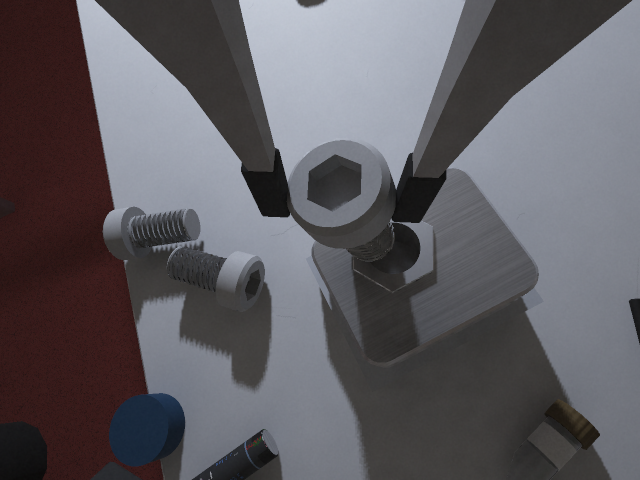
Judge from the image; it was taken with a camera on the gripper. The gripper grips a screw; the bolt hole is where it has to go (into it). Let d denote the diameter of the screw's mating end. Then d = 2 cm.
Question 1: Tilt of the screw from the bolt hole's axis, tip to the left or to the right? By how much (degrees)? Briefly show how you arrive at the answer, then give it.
Tip at (370, 238)
30 mm back along its center line: (350, 208)
If it were straight, that would be at (362, 209)
The difference has a component of 11.3 px to the left
At about 3.13 px/mm, that's 11.3 / 3.13 = 3.6 mm
Its top leans asin(3.6 / 30) = 7° that way, so its tip points to the right
Final answer: Right, 7 degrees
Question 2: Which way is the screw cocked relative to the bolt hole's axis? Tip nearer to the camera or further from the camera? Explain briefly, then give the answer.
If it were straight, the screw would be seen about 19° from end-on
It's seen about 22° from end-on
Its top leans 22 - 19 = 3° further from the camera, so its tip points nearer to the camera
Final answer: Nearer
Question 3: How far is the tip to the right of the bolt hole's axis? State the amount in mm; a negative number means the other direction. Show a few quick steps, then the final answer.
Tip at (370, 238), bolt hole at (392, 247)
Gap along the axis ≈ 2.6 mm
Pushed straight in, it lands at (370, 240)
Its miss has a component of 20.2 px to the left
Scale that way ≈ 2.58 px/mm
Offset = 20.2 / 2.58 = 7.8 mm
Final answer: -7.8
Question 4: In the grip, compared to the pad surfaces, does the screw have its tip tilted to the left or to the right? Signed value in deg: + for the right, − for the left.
17
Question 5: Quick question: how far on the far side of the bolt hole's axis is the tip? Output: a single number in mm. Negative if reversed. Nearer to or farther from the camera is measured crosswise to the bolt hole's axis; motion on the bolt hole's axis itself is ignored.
4.7
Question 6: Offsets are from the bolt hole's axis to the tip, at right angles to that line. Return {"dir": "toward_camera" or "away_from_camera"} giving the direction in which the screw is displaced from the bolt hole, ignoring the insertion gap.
{"dir": "away_from_camera"}
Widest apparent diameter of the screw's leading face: 47 px
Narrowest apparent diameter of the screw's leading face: 43 px
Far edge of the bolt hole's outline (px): (387, 223)
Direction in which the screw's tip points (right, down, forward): [0.32, 0.32, 0.89]
